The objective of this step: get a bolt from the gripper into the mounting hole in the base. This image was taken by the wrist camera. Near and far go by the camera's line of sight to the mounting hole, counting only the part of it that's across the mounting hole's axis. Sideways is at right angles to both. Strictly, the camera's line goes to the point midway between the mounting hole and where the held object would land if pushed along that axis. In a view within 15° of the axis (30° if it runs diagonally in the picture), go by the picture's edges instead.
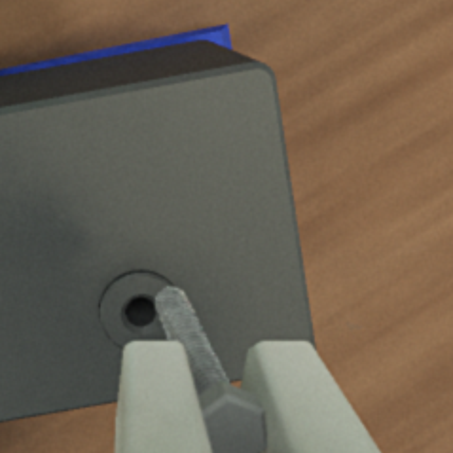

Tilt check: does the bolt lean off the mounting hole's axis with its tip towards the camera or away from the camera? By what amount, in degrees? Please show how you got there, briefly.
If it were straight, the bolt would be seen about 27° from end-on
It's seen about 26° from end-on
Its tail end leans 27 - 26 = 1° towards the camera, so its tip points away from the camera
So: Away, 1°

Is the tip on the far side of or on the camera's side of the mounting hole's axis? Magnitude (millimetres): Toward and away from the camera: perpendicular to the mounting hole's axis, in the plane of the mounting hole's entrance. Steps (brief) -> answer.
Tip at [170, 301], mounting hole at [141, 314]
Gap along the axis ≈ 18.7 mm
Pushed straight in, it lands at [142, 245]
Its miss has a component of 62.4 px towards the camera
Scale that way ≈ 6.68 px/mm
Offset = 62.4 / 6.68 = 9.3 mm
So: Camera's side, 9.3 mm

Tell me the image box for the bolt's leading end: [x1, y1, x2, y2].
[154, 286, 186, 317]

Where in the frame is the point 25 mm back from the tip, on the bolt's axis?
[225, 419]

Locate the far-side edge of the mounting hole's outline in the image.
[148, 327]

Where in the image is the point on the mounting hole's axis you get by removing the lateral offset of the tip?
[169, 382]
